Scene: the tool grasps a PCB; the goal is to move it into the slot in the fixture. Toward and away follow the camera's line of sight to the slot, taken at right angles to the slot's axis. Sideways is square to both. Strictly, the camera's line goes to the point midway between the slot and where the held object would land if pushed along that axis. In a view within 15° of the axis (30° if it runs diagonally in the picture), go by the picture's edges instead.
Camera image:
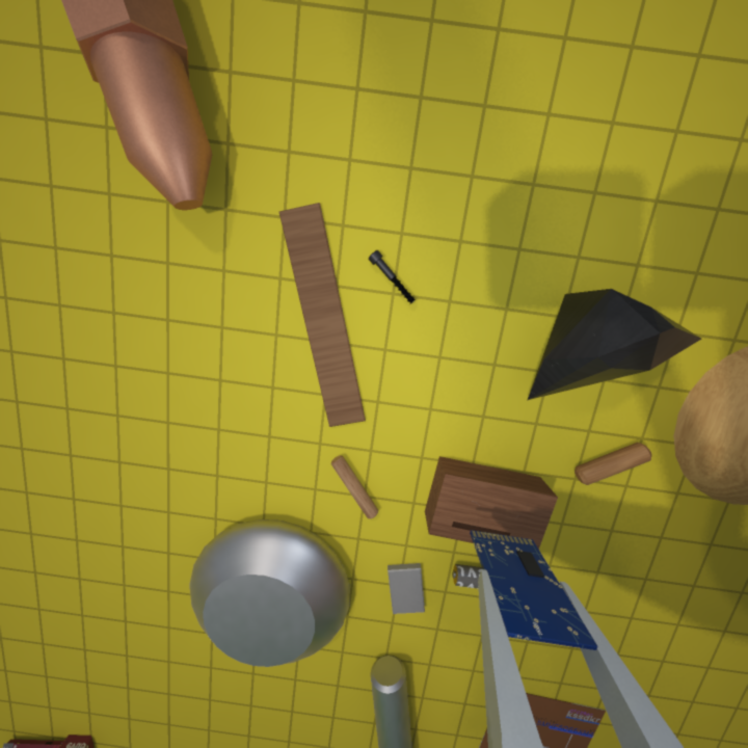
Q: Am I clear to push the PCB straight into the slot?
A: No. Roll the PCB 3° clockwise, as seen from its back end. Shift the PCB 0.7 cm left and 0.8 cm to the far side. Then guide it straight in.
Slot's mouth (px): (481, 529)
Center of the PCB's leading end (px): (501, 536)
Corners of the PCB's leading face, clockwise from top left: (470, 529), (532, 539), (531, 542), (469, 532)
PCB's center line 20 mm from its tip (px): (518, 572)
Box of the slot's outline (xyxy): [451, 521, 510, 538]
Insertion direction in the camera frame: [0.04, -0.22, 0.98]
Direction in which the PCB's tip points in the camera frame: [0.04, -0.22, 0.98]
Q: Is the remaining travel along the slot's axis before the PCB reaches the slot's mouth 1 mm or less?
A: No
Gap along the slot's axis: 1.7 cm
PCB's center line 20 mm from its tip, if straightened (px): (518, 572)
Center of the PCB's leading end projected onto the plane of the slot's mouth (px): (489, 511)
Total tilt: 0°
